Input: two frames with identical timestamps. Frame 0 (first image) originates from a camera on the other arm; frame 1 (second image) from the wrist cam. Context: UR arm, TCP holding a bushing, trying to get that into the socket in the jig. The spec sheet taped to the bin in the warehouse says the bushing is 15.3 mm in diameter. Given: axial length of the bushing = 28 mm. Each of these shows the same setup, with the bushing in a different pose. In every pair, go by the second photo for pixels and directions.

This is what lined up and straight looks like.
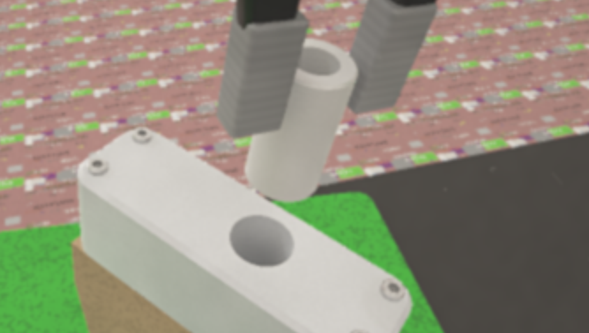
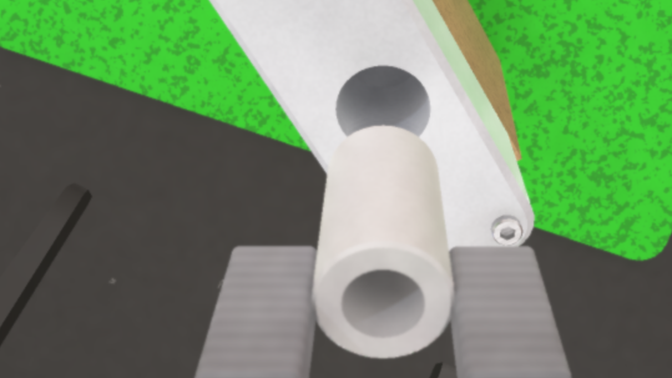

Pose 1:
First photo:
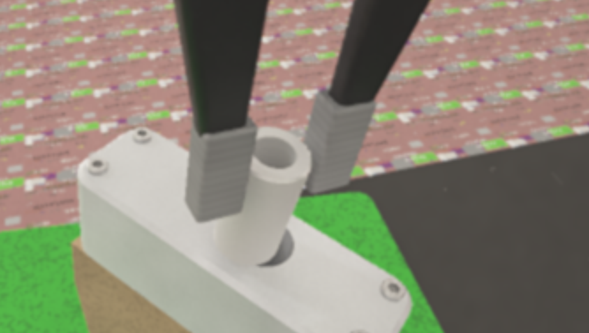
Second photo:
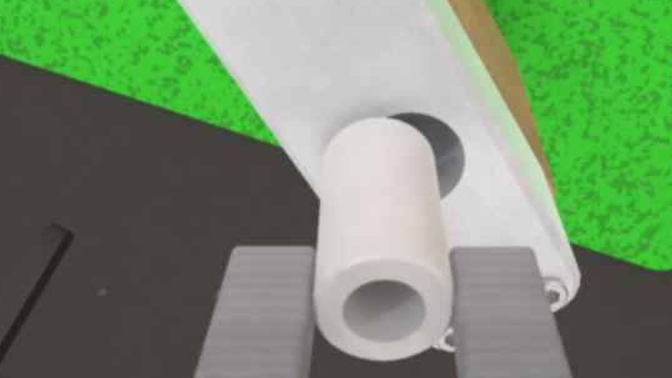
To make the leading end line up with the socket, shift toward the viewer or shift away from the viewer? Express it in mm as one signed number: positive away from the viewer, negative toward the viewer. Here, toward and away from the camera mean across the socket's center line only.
0.8

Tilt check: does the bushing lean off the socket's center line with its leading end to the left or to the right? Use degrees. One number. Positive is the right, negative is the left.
-1

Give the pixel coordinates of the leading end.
[379, 165]

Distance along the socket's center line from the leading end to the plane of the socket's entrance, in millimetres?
2.0 mm
